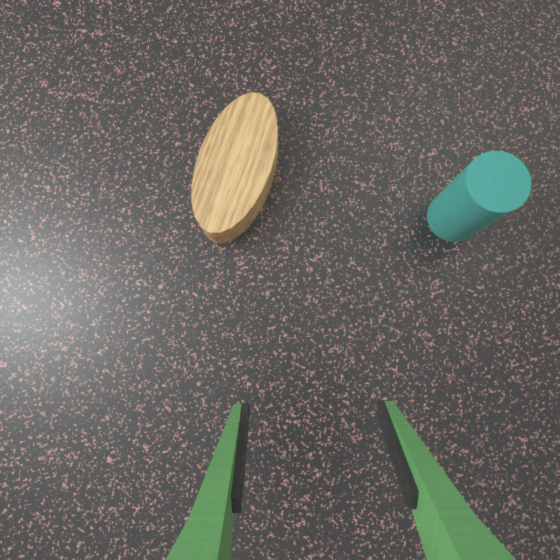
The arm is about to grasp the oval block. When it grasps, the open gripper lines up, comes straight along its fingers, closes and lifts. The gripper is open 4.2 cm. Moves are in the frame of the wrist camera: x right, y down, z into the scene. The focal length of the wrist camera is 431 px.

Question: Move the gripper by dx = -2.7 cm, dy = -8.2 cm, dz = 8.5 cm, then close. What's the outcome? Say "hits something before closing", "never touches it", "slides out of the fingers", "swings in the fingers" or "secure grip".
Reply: hits something before closing

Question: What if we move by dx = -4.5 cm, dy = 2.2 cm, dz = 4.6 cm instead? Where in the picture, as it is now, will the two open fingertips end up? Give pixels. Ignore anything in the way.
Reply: (153, 429) and (249, 426)
